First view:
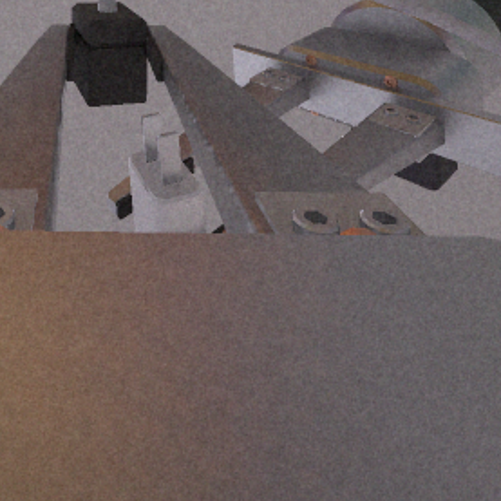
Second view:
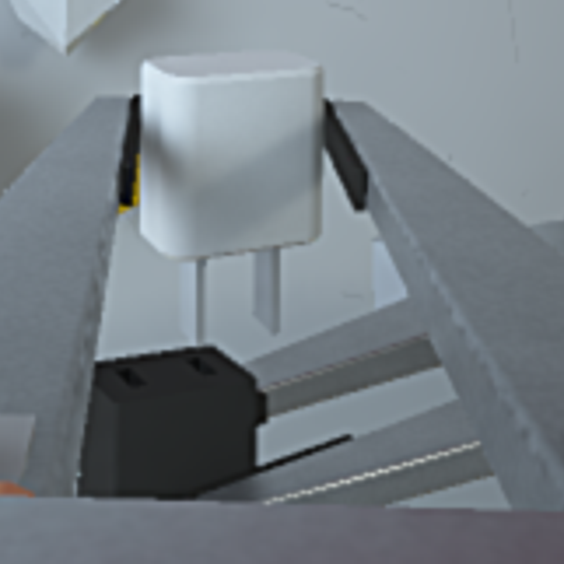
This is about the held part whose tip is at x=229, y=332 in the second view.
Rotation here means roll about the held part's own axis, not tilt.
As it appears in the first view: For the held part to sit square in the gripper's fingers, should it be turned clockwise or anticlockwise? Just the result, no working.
anticlockwise
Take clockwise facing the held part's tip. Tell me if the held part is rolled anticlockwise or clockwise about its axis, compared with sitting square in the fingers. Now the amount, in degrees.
clockwise, 22°
